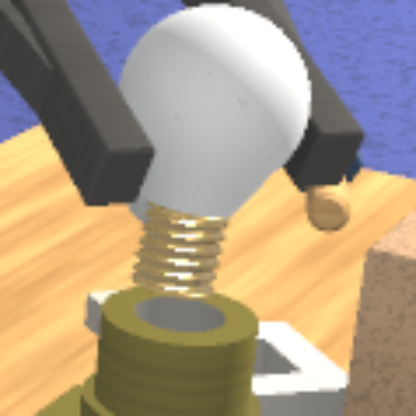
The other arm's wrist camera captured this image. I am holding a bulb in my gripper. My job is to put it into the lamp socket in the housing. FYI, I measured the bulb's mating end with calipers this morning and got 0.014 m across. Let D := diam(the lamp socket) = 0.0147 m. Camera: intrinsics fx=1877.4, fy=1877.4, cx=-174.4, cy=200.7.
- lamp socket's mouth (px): (179, 314)
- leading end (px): (170, 288)
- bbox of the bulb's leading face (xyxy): [130, 276, 211, 301]
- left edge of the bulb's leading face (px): (130, 279)
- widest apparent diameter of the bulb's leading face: 83 px
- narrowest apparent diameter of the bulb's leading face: 17 px
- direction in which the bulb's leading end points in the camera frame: [-0.18, 0.96, 0.20]
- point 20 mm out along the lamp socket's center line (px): (192, 198)
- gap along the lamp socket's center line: 3.1 mm
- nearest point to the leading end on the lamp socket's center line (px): (181, 296)
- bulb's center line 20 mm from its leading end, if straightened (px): (183, 173)
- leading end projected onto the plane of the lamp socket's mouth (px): (168, 305)
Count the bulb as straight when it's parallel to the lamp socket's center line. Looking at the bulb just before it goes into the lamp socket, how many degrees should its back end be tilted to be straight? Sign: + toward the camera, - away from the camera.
+9.2°
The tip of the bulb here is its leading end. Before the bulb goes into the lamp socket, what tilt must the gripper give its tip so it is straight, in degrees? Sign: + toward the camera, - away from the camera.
-9.2°
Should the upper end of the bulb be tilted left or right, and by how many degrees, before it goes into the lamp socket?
Left, 6.3 degrees
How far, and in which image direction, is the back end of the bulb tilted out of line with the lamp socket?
6.3° to the right
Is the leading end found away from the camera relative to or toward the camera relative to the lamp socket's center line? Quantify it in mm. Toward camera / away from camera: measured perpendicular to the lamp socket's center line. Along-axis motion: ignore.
3.1 mm away
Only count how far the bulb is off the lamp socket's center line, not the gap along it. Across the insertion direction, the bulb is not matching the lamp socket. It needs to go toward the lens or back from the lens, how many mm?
Toward the lens, 3.1 mm.
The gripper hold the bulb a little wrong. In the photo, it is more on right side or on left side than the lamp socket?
Left side
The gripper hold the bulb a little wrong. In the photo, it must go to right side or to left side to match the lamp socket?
Right side
